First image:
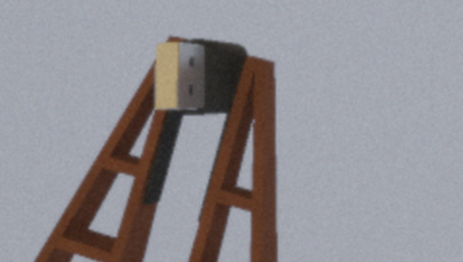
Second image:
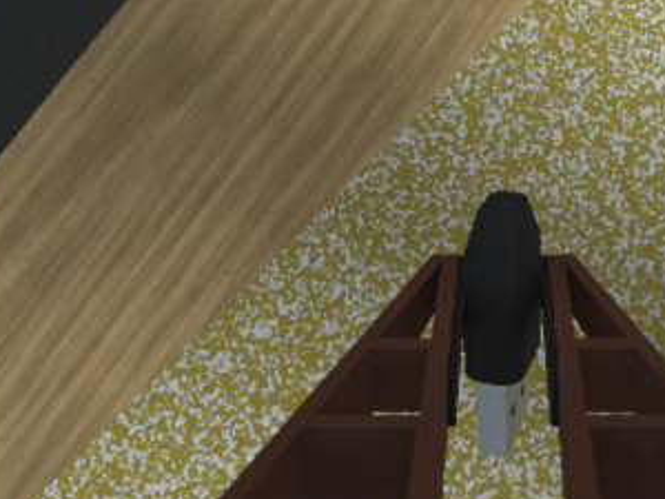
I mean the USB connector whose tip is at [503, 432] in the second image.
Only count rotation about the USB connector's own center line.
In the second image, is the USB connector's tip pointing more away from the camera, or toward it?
Away
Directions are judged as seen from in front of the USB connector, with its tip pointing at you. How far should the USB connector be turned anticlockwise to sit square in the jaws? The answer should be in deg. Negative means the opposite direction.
-16.0
